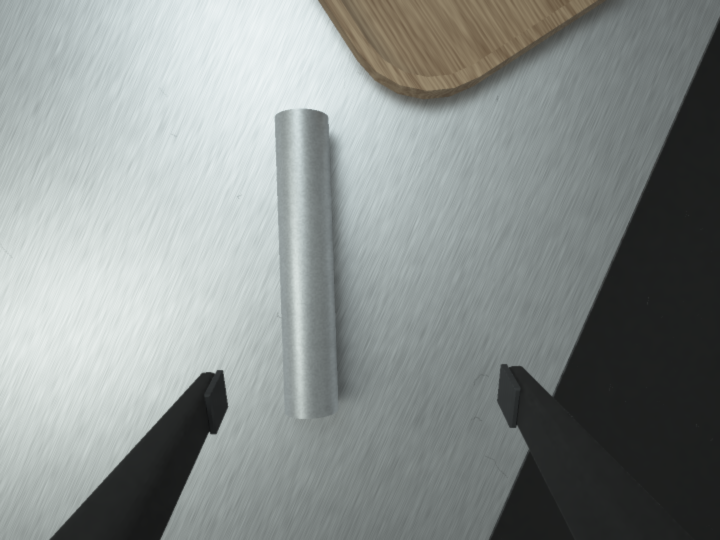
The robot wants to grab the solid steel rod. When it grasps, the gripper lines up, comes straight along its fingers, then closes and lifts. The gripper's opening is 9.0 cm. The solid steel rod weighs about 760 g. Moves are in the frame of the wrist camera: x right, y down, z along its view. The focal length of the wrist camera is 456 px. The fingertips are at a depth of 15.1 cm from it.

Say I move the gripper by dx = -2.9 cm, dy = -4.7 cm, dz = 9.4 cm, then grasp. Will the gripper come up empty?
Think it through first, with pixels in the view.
Open fingertips: (223, 255) and (390, 252)
Their height above the table: 1.0 cm
Way in: clear.
The fingers overlap it by 2.2 cm from their tips.
Width at the pads: 2.8 cm
Once gripped, the pads press on it head-on.
Weight: about 760 g
Center of mass: (306, 264)
The pads can hold that.
Answer: No.
